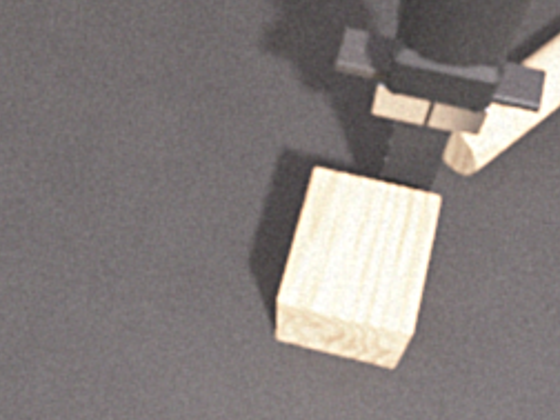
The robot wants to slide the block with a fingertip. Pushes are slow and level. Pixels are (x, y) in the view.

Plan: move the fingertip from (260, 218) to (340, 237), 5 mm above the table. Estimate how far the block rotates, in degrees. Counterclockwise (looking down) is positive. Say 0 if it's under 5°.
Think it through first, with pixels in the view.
In the view, it goes mostly right.
The center of mass is at (355, 270). Projected to the push's height, it's at (350, 287).
The push's line passes above the center of mass.
Pushing right, above the center of mass, turns it clockwise.
Answer: -25
